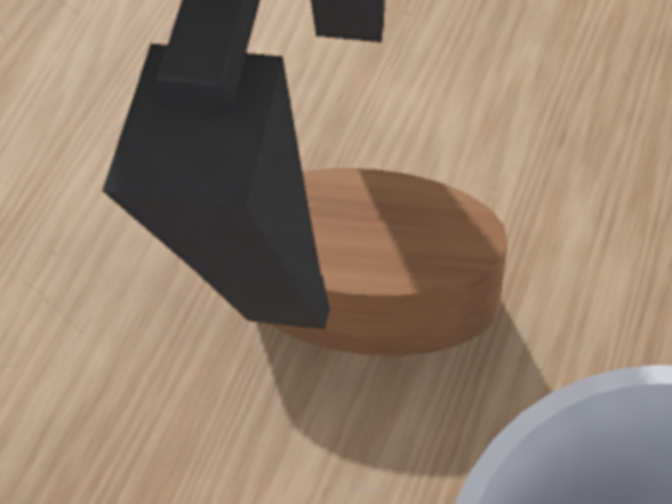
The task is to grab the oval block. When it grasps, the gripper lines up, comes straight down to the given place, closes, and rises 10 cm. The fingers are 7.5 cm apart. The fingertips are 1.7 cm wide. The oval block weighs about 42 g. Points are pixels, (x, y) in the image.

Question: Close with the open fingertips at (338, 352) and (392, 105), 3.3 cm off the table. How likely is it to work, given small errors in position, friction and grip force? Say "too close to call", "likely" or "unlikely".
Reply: too close to call
